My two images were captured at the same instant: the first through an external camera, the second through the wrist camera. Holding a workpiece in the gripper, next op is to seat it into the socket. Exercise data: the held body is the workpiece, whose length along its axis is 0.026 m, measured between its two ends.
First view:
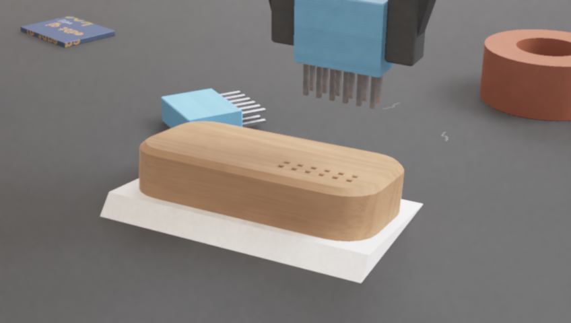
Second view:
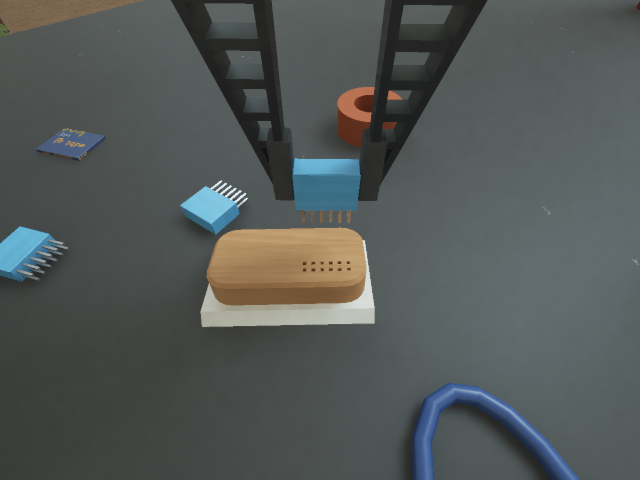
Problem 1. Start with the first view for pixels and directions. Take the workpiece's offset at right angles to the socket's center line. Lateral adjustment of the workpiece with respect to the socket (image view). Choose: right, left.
Left
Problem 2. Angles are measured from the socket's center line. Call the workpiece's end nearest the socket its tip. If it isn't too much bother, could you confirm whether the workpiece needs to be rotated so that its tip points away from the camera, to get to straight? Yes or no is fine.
No
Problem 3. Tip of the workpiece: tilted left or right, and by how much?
Right by 2°
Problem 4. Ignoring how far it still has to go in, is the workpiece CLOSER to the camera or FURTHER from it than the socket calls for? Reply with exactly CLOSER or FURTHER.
FURTHER
